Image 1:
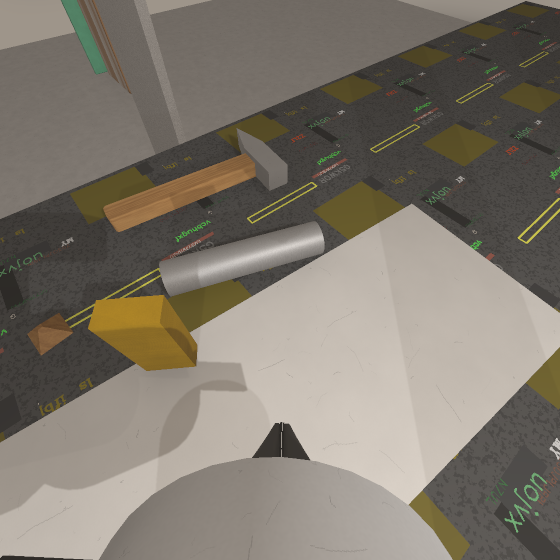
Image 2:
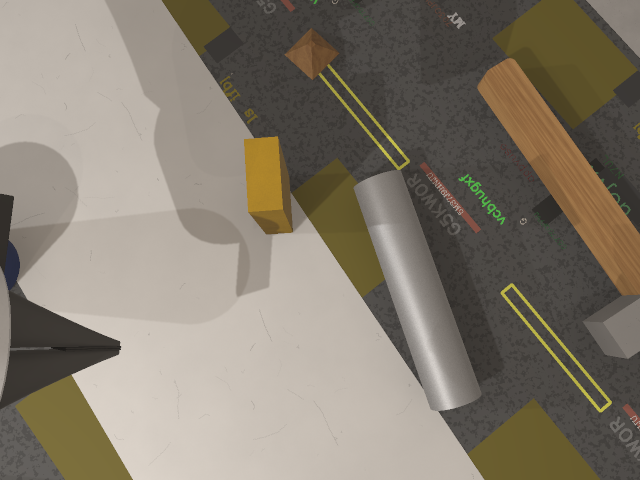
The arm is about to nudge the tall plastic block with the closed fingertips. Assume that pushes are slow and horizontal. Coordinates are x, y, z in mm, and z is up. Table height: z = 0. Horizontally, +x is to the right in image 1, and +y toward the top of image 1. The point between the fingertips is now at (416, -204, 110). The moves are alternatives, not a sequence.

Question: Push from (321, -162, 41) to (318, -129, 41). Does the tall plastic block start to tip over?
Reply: Yes.

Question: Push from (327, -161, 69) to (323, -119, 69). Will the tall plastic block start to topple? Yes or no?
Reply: Yes
